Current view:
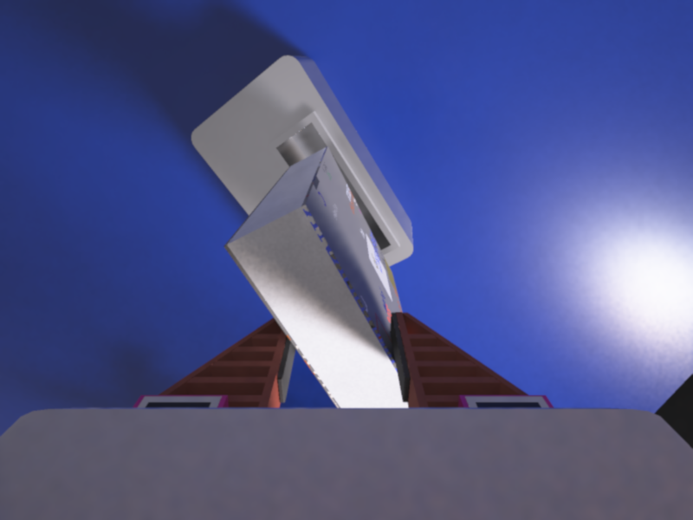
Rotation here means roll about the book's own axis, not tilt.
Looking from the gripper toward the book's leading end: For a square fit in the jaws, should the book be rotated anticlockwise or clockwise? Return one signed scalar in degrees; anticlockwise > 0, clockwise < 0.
-27
